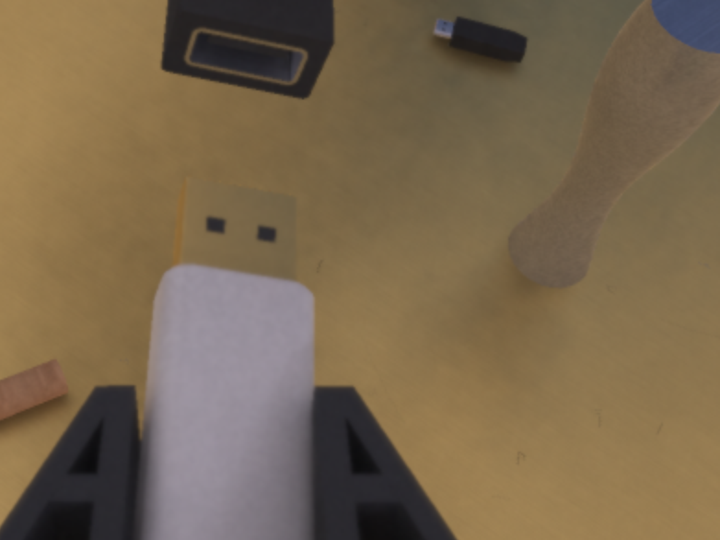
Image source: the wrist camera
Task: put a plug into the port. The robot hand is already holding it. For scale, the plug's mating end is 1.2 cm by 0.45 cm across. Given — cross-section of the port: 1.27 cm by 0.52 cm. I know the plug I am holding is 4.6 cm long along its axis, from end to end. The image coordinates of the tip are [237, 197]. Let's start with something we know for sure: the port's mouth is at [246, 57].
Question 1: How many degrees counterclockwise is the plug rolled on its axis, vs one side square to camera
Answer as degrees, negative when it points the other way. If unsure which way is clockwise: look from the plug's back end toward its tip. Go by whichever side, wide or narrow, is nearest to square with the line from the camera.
-13
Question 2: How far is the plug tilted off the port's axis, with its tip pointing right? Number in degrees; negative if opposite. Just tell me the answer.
0
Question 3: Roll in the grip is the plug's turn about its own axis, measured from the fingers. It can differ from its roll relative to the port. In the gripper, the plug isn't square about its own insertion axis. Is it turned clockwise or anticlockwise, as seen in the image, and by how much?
clockwise, 14°
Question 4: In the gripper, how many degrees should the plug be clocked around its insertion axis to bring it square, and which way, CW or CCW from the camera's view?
14° CCW
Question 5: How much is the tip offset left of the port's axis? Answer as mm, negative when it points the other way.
+0.3
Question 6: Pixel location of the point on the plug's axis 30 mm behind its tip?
[226, 467]
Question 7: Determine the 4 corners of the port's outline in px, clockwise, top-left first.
[197, 30], [305, 52], [291, 82], [188, 61]
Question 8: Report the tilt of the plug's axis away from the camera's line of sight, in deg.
53°
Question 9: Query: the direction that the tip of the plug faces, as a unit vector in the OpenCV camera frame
[0.04, -0.81, 0.58]
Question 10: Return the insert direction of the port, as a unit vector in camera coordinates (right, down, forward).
[0.04, -0.81, 0.58]
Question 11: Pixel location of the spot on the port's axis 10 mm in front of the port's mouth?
[243, 122]
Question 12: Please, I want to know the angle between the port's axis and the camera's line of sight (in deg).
46°
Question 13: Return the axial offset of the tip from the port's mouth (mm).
20.4 mm
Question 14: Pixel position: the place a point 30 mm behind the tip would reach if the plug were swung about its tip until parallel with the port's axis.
[226, 466]
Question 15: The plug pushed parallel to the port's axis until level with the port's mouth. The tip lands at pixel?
[243, 56]
